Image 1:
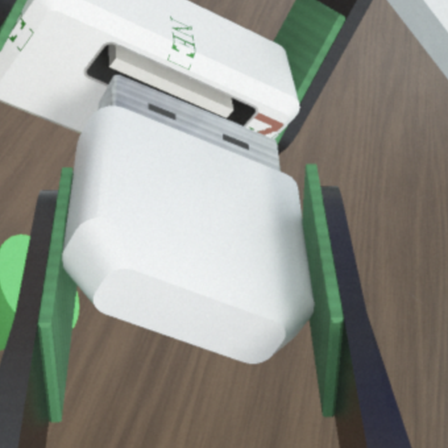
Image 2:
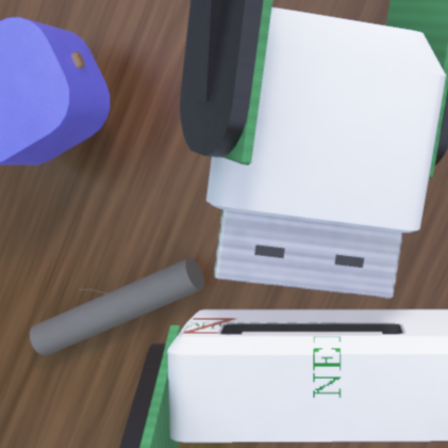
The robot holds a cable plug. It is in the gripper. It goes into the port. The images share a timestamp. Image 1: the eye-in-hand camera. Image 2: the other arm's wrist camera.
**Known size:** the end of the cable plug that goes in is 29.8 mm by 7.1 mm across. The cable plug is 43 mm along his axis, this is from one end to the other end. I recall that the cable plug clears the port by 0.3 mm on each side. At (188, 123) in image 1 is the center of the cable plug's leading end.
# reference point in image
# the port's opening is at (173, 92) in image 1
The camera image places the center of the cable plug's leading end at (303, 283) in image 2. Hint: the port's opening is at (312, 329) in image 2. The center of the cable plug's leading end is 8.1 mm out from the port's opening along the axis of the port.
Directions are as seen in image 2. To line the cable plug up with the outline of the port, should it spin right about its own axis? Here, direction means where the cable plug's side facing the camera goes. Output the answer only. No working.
no
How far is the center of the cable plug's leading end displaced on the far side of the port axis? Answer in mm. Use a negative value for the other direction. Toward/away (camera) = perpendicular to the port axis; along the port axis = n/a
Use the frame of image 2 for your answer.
-1
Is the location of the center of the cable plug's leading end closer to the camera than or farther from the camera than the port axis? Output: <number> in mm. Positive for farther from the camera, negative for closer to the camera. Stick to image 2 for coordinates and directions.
-1
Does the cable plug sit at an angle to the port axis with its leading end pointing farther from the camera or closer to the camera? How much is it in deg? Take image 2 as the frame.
4° farther
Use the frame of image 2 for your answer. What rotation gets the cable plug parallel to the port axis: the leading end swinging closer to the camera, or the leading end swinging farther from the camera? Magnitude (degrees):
4° closer
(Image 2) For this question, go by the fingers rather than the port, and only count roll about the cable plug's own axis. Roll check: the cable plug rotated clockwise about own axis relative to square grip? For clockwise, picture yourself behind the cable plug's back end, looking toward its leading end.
yes
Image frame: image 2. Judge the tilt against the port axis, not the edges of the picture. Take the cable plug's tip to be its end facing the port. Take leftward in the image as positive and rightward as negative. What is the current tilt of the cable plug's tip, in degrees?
8°
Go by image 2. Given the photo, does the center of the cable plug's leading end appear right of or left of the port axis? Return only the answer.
left
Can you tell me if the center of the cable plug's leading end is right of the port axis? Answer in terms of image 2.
no
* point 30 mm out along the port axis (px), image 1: (190, 225)
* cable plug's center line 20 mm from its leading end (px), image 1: (189, 201)
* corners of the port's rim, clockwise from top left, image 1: (107, 41), (258, 109), (233, 137), (83, 73)
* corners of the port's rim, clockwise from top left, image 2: (224, 324), (399, 323), (403, 334), (219, 334)
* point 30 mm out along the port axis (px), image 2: (312, 151)
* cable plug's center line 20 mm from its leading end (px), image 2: (320, 165)
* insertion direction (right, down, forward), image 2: [0.00, 0.99, 0.12]
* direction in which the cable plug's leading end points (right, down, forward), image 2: [-0.15, 0.97, 0.17]
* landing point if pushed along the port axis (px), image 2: (303, 330)
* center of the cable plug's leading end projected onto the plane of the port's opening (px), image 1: (184, 90)
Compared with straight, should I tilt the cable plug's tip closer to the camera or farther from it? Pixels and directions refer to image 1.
Closer to the camera.
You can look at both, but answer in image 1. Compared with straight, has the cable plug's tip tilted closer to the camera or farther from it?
Farther from the camera.
